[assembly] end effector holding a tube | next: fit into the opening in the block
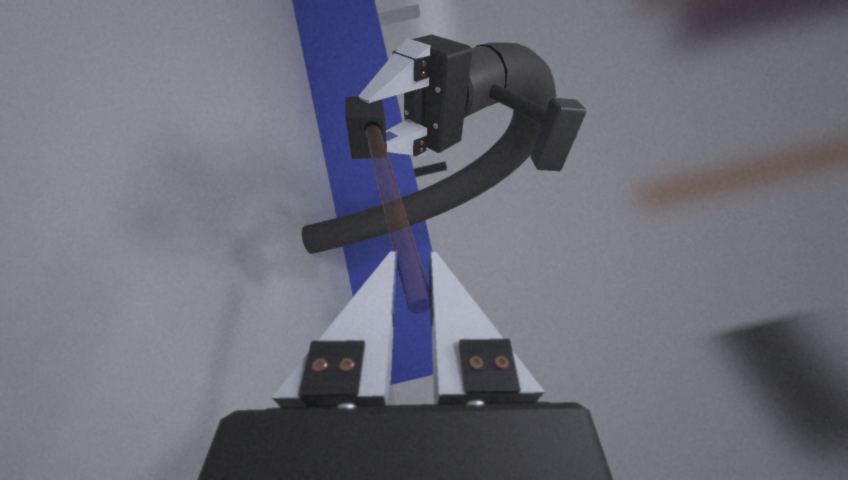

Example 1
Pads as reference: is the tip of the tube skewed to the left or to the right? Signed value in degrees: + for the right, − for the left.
-12.8
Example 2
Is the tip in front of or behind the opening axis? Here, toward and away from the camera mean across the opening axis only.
In front
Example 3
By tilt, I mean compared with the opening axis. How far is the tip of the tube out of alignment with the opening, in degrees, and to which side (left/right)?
4.0 degrees, left
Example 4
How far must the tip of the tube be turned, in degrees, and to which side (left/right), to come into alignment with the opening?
4.0 degrees, right
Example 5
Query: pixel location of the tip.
(373, 132)
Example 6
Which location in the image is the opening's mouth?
(372, 129)
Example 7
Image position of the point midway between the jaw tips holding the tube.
(413, 258)
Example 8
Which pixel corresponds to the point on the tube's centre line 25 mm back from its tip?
(378, 150)
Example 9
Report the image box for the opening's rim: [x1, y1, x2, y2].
[363, 121, 381, 137]
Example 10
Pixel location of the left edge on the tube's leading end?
(365, 133)
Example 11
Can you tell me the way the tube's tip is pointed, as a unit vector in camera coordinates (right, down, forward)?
[-0.26, -0.69, 0.67]
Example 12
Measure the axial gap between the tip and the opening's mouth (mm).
21.4
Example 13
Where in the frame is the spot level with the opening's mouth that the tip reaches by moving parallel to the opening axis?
(371, 118)
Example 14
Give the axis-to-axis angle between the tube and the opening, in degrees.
4.0
